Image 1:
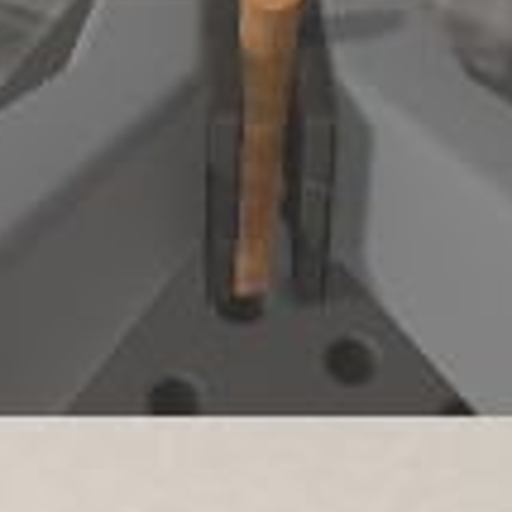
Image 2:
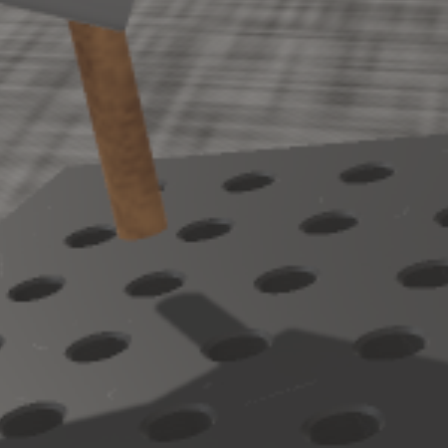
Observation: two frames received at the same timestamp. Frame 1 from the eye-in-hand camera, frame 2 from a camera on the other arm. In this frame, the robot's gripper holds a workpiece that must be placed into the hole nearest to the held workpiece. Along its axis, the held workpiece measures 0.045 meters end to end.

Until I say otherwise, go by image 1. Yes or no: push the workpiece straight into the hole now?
Yes. It's lined up and straight, so slide it straight in.

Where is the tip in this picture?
(244, 274)

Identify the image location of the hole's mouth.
(242, 299)

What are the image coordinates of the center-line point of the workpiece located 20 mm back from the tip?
(255, 163)

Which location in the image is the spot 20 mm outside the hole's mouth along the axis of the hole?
(253, 194)

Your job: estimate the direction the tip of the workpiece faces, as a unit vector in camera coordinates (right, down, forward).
[-0.11, 0.60, 0.79]

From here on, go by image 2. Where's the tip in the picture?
(142, 229)

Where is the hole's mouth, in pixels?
(155, 284)

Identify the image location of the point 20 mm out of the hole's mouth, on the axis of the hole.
(106, 70)

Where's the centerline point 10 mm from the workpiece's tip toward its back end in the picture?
(118, 123)

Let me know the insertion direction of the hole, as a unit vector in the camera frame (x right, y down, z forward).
[0.25, 0.89, 0.39]

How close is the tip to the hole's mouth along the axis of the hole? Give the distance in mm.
5.3 mm

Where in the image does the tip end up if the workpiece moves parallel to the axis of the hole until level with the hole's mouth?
(155, 283)

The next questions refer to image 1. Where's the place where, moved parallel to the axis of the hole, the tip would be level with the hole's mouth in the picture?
(241, 299)
